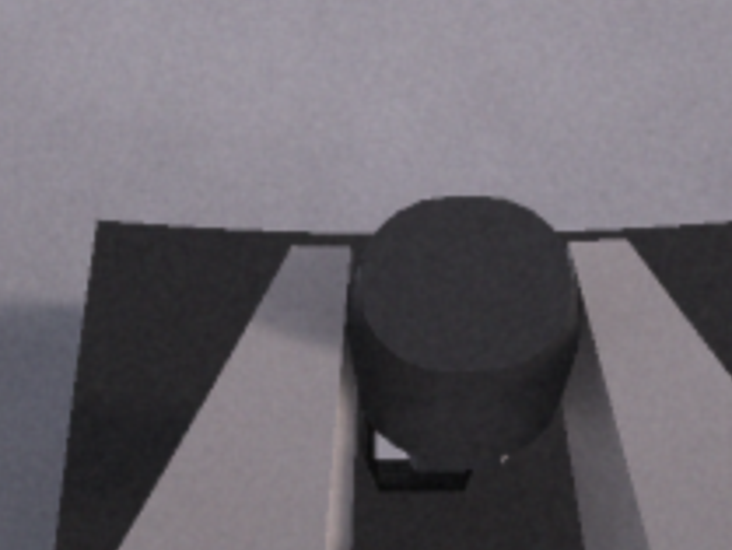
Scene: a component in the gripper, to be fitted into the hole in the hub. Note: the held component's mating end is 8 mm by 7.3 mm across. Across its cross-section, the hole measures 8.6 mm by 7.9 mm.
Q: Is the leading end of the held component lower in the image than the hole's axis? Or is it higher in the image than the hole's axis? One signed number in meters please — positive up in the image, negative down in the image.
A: -0.0002

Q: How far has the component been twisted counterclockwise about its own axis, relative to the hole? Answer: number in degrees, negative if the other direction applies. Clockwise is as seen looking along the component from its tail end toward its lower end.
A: 1
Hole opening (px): (421, 442)
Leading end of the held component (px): (456, 421)
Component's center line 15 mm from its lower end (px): (460, 361)
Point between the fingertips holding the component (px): (459, 319)
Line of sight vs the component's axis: 14 degrees
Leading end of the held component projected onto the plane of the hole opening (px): (453, 445)
